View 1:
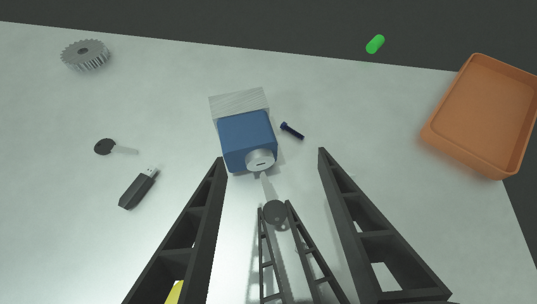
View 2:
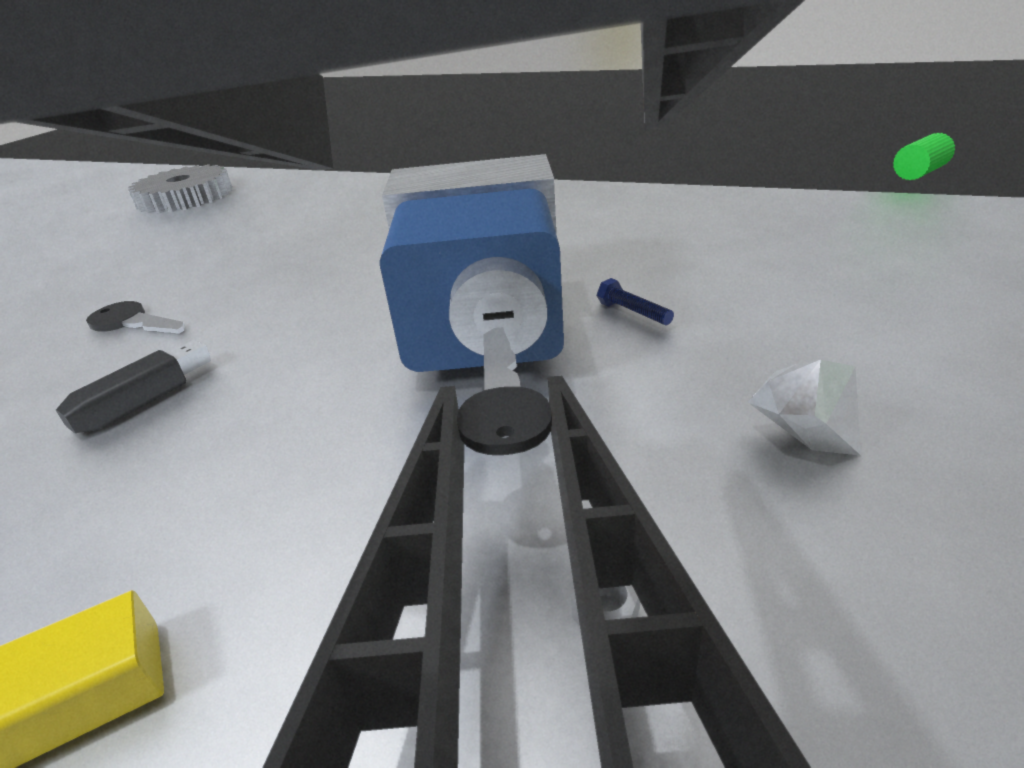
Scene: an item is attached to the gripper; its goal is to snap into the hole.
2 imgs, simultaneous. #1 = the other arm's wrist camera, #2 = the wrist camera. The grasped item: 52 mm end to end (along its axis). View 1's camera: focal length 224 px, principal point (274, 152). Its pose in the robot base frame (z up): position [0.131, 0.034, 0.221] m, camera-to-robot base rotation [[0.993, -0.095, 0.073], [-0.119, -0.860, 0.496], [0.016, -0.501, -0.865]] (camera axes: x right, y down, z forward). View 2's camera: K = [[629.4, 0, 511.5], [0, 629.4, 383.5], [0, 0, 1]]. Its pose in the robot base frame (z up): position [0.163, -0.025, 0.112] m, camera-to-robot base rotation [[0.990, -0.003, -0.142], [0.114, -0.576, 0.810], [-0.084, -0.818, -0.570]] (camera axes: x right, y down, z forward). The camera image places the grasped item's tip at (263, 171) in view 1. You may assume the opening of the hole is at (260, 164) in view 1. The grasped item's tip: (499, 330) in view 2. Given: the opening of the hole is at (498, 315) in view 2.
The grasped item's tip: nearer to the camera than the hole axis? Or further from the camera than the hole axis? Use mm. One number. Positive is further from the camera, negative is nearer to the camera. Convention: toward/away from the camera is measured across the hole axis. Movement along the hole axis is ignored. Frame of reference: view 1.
0.0
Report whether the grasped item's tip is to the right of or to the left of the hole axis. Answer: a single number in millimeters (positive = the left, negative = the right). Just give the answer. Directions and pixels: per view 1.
0.1
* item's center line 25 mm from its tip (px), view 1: (270, 195)
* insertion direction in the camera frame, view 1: [-0.28, -0.83, 0.48]
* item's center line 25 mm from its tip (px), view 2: (502, 380)
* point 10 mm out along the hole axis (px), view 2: (499, 332)
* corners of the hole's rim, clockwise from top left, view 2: (482, 313), (513, 310), (514, 317), (483, 320)
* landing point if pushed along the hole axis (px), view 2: (498, 315)
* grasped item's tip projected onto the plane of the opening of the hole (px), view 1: (260, 164)
